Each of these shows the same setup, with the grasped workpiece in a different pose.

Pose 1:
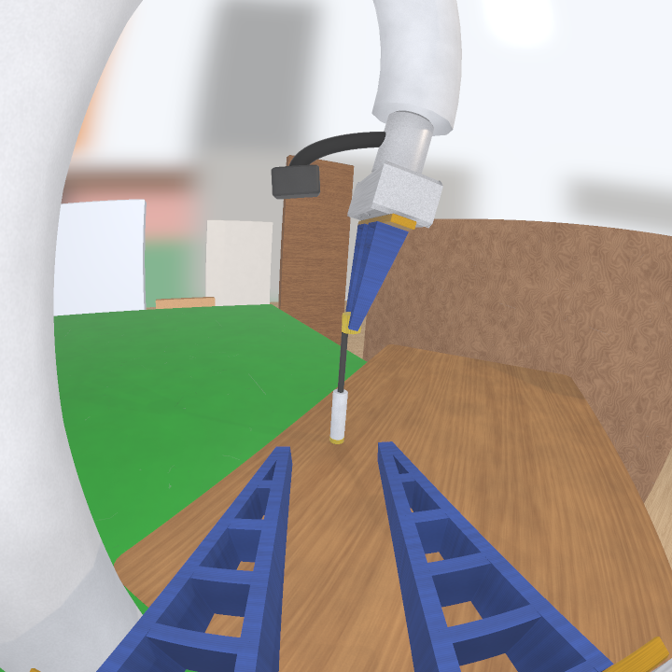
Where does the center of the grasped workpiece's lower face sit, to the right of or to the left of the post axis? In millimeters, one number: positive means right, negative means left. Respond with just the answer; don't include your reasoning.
5.3
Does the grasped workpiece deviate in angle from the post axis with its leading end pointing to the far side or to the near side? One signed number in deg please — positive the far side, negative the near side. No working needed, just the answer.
2
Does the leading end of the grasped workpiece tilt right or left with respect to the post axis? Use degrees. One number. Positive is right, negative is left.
1
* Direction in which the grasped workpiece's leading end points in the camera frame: [-0.04, 0.96, 0.28]

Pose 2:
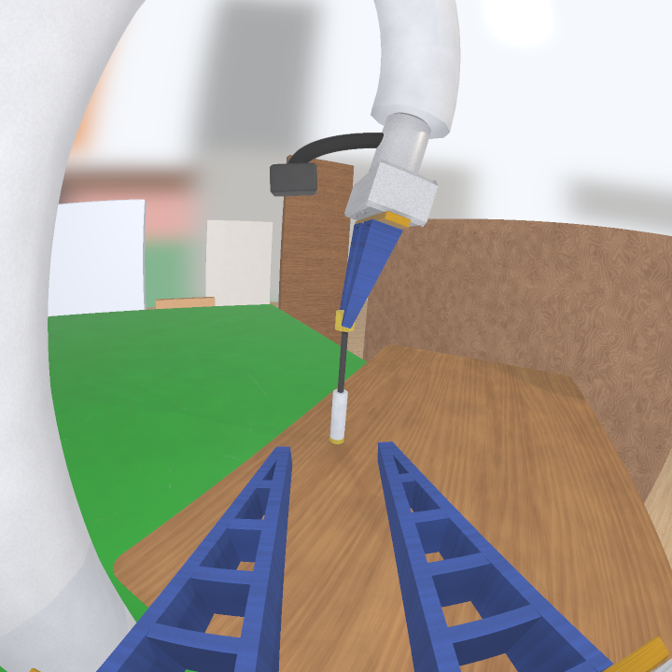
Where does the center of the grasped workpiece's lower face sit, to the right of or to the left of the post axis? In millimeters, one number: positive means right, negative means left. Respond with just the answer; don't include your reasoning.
-0.5
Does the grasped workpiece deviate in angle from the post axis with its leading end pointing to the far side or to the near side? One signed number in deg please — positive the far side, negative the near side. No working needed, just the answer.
-1
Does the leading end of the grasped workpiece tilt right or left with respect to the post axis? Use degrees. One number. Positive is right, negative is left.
0
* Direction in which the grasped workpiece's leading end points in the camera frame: [-0.06, 0.97, 0.24]

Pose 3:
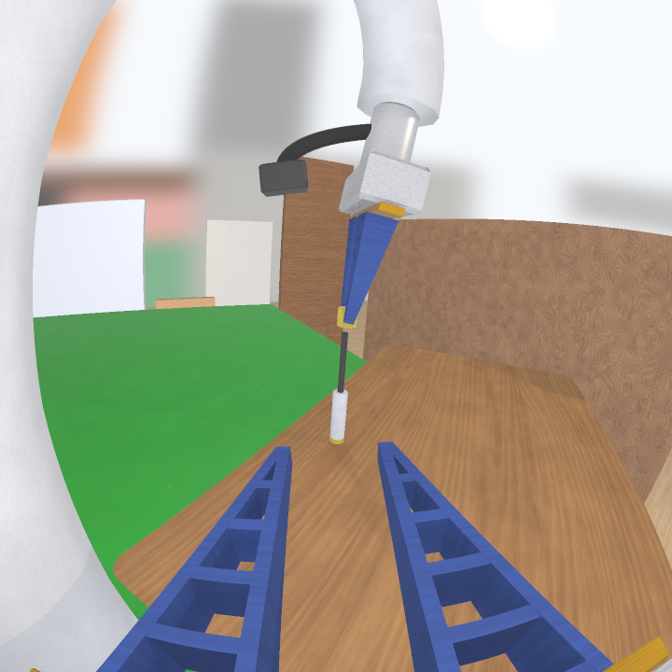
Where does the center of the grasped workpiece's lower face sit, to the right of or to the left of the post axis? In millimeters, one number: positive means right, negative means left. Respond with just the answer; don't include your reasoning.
1.1
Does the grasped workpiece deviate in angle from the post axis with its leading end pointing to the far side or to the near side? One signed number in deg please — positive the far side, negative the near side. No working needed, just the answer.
0
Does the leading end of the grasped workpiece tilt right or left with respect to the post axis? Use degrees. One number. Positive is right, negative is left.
0
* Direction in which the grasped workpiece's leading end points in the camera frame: [-0.06, 0.96, 0.26]

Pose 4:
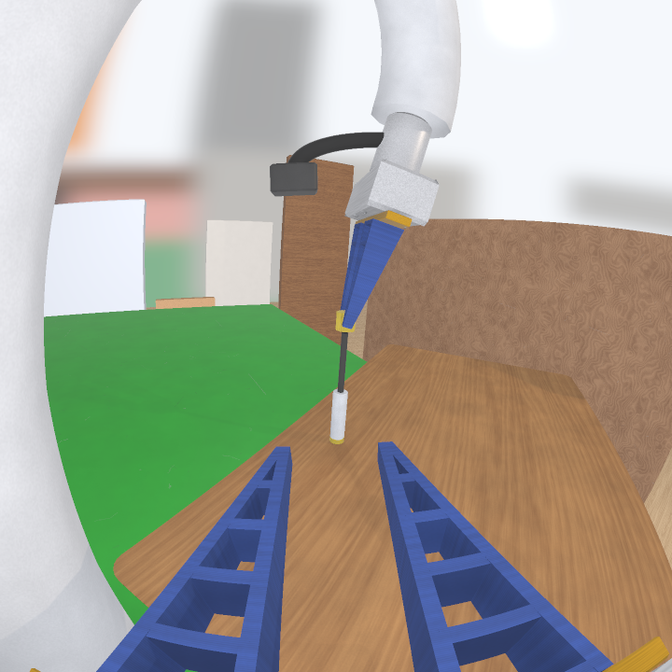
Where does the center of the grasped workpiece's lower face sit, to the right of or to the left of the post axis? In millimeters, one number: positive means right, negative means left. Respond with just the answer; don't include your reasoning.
0.0
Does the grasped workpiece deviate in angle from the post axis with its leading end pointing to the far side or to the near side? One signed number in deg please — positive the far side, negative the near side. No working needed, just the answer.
0
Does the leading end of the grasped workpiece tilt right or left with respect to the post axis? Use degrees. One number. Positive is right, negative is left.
0
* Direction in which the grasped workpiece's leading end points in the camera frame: [-0.06, 0.96, 0.26]

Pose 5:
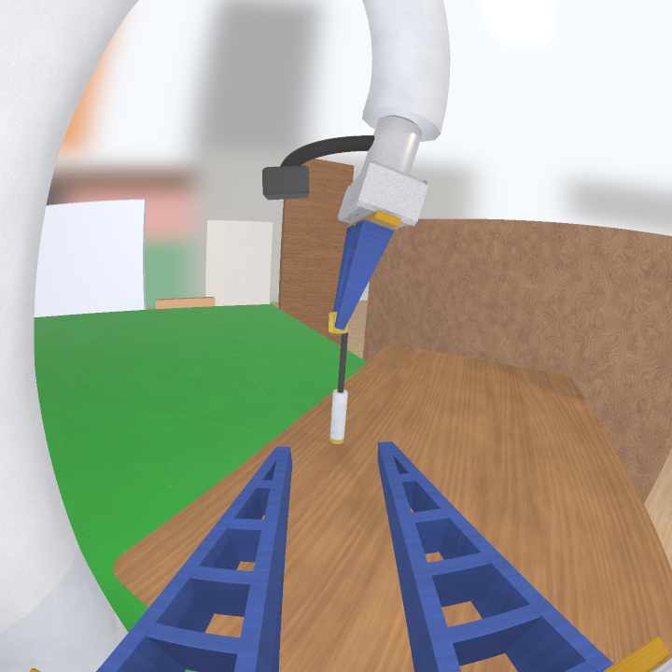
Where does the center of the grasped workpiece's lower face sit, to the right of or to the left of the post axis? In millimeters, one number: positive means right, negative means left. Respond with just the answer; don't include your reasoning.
-6.1
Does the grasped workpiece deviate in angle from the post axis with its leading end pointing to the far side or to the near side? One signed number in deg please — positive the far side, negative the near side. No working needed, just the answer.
-2
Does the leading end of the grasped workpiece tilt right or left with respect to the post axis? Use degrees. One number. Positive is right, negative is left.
0
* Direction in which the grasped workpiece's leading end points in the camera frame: [-0.06, 0.97, 0.23]

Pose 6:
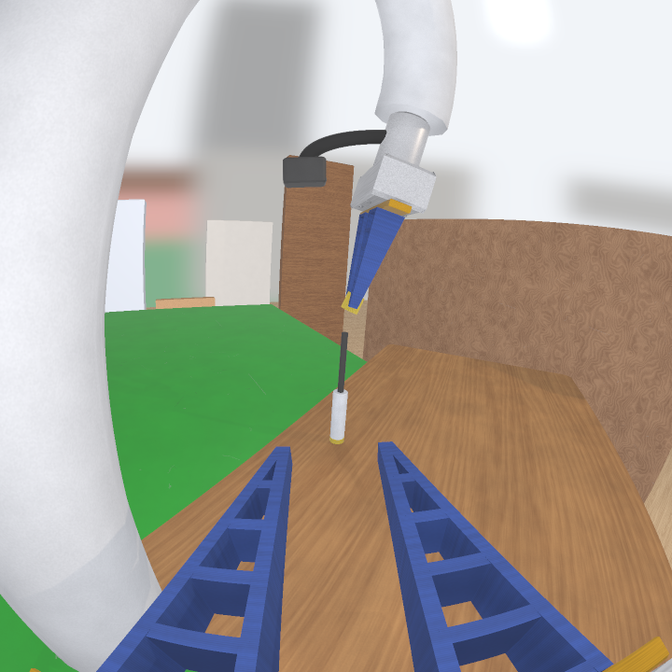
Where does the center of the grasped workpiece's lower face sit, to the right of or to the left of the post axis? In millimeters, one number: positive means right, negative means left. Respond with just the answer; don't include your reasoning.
2.2
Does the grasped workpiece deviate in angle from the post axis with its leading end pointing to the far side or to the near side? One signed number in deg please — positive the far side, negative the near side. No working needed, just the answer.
-5
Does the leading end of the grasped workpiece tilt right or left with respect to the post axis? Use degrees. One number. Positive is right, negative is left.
-21
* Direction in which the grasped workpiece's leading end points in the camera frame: [-0.43, 0.89, 0.17]

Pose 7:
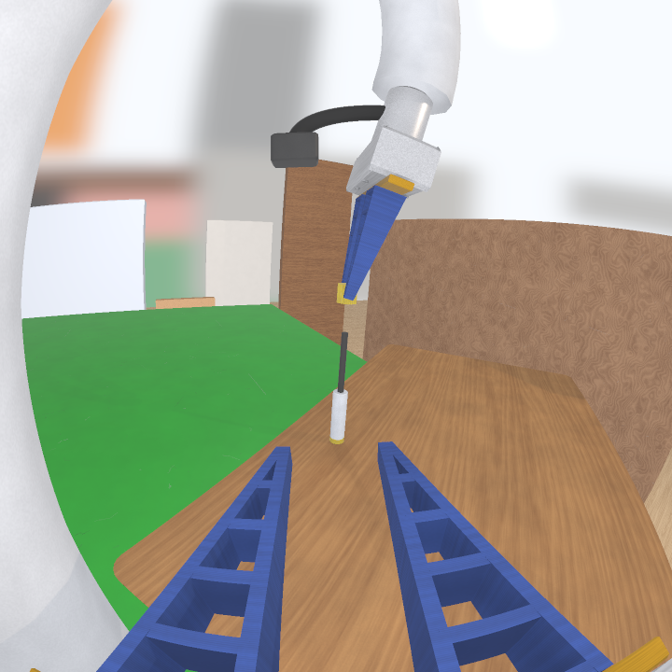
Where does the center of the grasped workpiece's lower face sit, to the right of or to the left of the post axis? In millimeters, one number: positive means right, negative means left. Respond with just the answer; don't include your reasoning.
-0.5
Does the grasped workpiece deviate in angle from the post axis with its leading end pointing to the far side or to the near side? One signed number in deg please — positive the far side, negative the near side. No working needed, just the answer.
0
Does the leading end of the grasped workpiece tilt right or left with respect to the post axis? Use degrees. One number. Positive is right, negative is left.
0
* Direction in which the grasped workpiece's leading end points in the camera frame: [-0.06, 0.96, 0.26]
